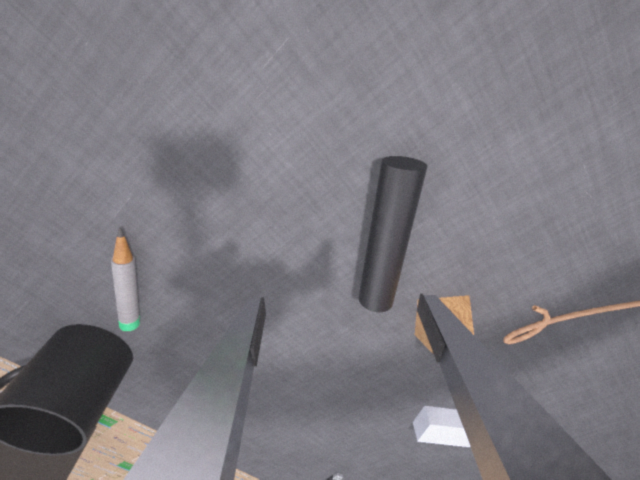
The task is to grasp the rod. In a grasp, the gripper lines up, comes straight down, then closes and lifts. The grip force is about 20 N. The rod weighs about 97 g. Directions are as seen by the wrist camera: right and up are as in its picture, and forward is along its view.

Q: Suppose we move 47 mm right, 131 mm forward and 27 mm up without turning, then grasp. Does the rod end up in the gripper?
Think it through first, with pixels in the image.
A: Open fingertips: (346, 241) and (424, 239)
Their height above the table: 8 mm
Way in: clear.
The fingers overlap it by 25 mm from their tips.
Width at the pads: 32 mm
Once gripped, the pads press on it head-on.
Weight: about 97 g
Center of mass: (388, 240), 5 mm horizontally from the middle of where it's gripped
The pads can hold that.
Answer: Yes.

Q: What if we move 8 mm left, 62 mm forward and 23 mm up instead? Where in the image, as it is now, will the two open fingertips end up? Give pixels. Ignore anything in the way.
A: (269, 248) and (375, 246)

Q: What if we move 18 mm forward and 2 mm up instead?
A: (271, 293) and (406, 290)
